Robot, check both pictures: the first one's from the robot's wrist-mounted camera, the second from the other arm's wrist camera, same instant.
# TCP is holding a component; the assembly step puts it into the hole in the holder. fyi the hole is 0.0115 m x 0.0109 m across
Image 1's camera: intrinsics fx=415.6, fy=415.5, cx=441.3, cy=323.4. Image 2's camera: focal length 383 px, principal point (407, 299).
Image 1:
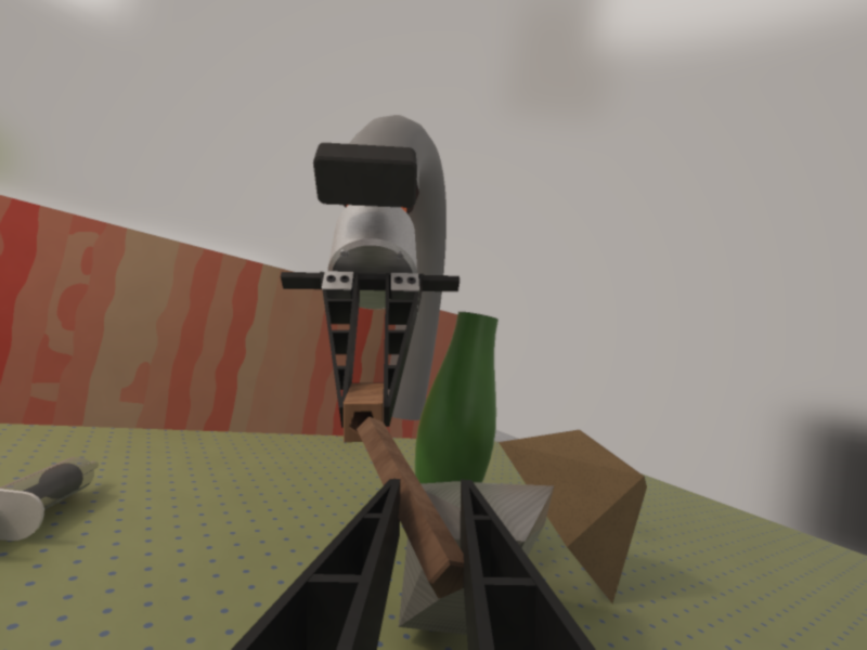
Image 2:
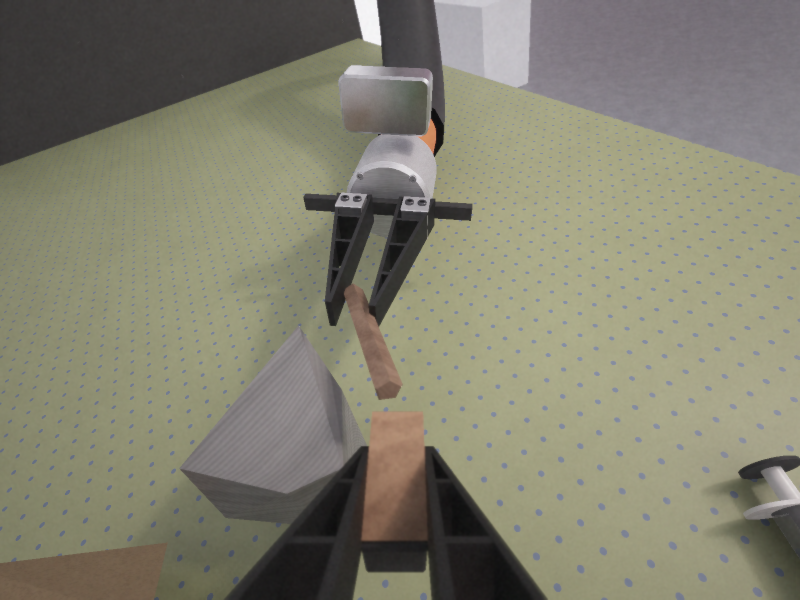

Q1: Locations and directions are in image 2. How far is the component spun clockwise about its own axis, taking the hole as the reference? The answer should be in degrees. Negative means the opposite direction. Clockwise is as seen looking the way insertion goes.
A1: 28
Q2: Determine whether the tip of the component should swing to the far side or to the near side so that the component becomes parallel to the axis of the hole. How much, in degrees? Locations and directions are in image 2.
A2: far side, 10°
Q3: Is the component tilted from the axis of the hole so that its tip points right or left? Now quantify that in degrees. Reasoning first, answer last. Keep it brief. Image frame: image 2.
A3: Tip at (388, 390)
50 mm back along its center line: (362, 319)
If it were straight, that would be at (392, 303)
The difference has a component of 29.9 px left
At about 2.12 px/mm, that's 29.9 / 2.12 = 14.1 mm
Its tail end leans asin(14.1 / 50) = 16° that way, so its tip points right
Final answer: right, 16°
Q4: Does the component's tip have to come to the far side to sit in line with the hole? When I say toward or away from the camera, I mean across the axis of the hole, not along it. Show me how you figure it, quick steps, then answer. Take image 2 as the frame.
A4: Image 2: tip at (388, 390), hole at (398, 425)
Image 1: tip at (369, 428), hole at (363, 422)
Let g be the gap along the axis, d the offset away from image 2's camera, and s the offset to the right in image 2
s ≈ -3.7 mm
In image 2 it looks 12.1 mm out along the axis: 0.85 g - 0.53 d - 0.01 s = 12.1
In image 1 it looks 1.7 mm out along the axis: 0.31 g + 0.92 d + 0.23 s = 1.7
Solving: g = 13.2 mm, d = -1.7 mm
Final answer: yes
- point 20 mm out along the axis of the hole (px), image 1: (359, 439)
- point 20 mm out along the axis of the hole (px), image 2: (399, 379)
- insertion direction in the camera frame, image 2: [0.00, 0.64, -0.77]
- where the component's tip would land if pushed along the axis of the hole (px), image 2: (387, 422)
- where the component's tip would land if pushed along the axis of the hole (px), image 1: (371, 418)
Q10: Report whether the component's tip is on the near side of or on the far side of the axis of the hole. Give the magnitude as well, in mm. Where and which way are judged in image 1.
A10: near side, 2.4 mm
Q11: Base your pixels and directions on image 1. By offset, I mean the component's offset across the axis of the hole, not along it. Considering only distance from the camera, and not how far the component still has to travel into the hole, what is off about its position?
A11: It is too close to the camera
